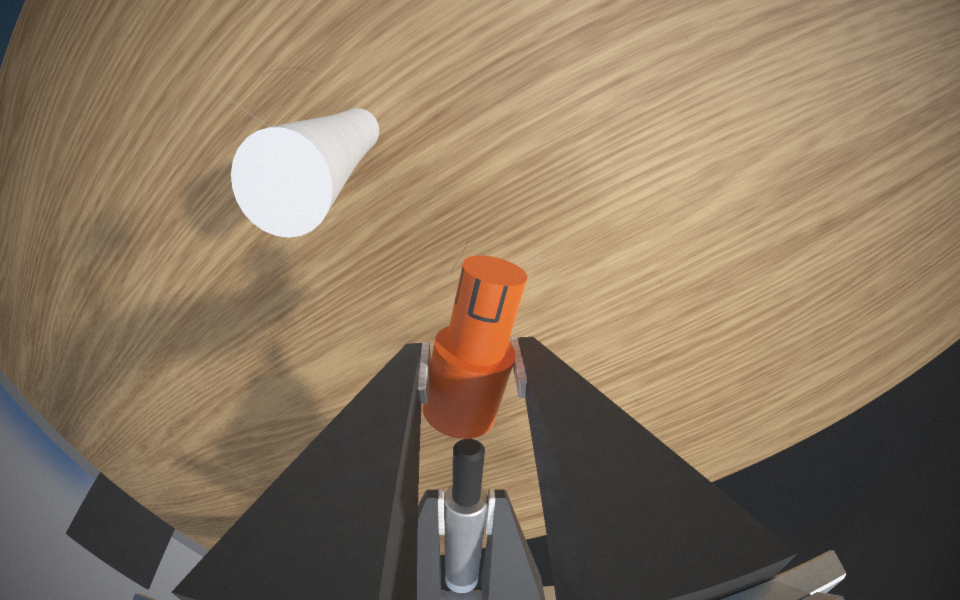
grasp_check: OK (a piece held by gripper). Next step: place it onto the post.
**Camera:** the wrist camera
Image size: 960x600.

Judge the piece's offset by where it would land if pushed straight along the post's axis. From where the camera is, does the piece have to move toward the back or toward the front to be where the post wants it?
front
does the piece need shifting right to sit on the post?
yes
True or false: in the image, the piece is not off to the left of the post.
False
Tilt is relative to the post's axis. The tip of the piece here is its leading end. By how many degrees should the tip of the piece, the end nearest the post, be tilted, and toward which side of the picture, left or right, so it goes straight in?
9° to the right
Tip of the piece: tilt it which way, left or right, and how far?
9° to the right
